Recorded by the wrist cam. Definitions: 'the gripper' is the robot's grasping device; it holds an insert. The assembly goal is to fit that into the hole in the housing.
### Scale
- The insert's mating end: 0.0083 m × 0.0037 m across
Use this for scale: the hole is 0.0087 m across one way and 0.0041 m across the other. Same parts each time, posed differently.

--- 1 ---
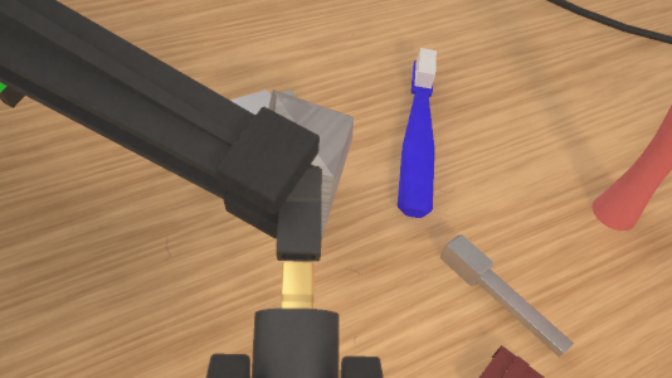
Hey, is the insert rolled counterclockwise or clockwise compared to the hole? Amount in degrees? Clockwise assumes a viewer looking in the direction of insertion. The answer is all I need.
0°
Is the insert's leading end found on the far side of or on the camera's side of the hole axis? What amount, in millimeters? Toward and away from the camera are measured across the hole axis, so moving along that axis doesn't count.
0.0 mm
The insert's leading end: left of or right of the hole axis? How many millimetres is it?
0.0 mm
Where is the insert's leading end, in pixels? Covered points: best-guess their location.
x=298, y=264
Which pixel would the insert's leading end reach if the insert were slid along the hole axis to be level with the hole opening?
x=298, y=257
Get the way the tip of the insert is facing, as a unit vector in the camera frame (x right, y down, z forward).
[0.01, -0.93, 0.37]

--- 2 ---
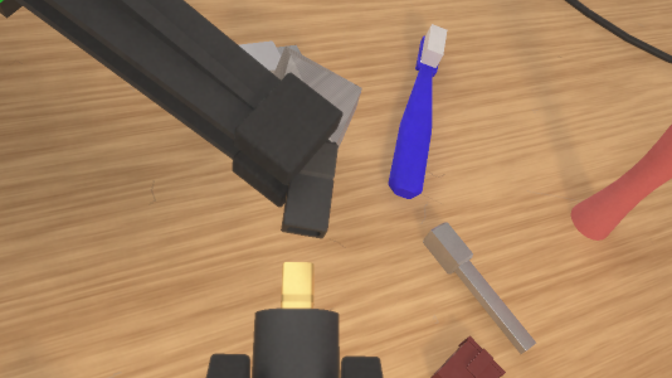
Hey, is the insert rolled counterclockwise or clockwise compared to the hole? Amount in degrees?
Counterclockwise, 10°
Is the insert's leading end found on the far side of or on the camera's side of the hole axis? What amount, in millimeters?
Far side, 2.9 mm
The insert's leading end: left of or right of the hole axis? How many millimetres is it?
Left, 0.2 mm
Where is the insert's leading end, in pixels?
x=298, y=264
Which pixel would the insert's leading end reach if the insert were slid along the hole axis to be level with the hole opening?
x=302, y=235
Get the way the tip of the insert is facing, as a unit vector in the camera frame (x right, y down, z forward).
[0.01, -0.93, 0.37]

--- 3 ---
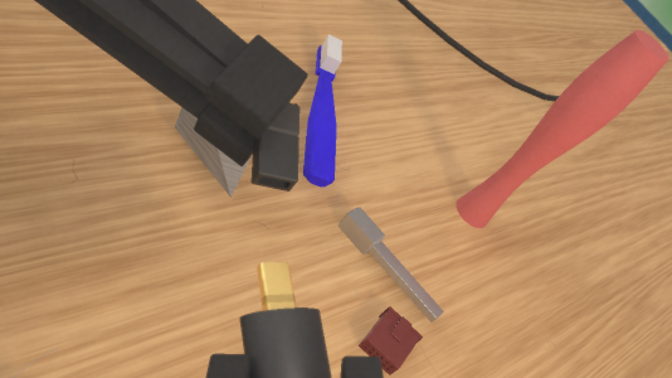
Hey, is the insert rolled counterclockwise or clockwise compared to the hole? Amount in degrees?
Clockwise, 2°
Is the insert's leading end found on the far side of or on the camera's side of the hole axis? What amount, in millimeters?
Camera's side, 1.6 mm
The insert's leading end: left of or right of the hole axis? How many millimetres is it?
Right, 0.5 mm
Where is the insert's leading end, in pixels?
x=272, y=264
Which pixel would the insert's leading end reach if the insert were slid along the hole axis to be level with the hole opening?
x=276, y=180
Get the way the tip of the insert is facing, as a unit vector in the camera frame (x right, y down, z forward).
[-0.18, -0.93, 0.32]
